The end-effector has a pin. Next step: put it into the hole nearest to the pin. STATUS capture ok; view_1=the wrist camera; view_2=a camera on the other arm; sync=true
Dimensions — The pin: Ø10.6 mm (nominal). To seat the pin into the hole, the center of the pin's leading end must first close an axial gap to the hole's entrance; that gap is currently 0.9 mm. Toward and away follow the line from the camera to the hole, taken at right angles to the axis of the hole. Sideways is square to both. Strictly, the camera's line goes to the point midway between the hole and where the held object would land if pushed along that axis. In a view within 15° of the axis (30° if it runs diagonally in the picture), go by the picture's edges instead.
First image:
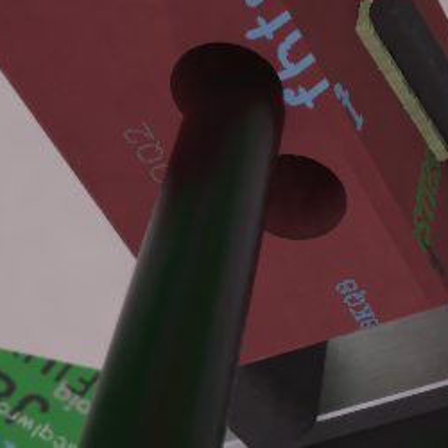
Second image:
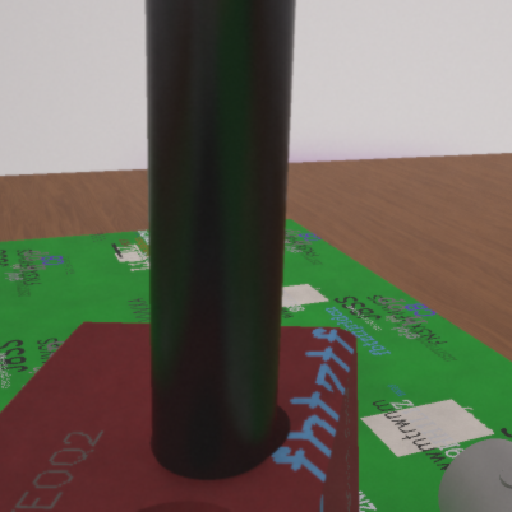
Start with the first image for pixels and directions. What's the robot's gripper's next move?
Tilt the pin's rear end 5.5° to the left, pivoting on its tip. Shift the pin 1.9 mm to the left and 1.6 mm nearer to the camera. Then guide it straight in.
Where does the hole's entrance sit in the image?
(227, 90)
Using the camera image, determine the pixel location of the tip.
(236, 112)
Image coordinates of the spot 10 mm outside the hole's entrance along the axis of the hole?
(202, 144)
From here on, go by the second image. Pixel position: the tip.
(215, 439)
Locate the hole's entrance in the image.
(221, 431)
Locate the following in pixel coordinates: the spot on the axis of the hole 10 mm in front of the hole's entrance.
(214, 333)
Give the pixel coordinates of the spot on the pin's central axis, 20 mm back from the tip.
(218, 233)
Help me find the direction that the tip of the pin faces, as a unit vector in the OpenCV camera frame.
[-0.10, 0.93, 0.34]
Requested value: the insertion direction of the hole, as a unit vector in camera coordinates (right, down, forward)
[-0.02, 0.95, 0.30]
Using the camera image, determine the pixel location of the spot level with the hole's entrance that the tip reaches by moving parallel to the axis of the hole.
(215, 447)
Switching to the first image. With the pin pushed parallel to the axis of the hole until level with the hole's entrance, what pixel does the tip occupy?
(238, 108)
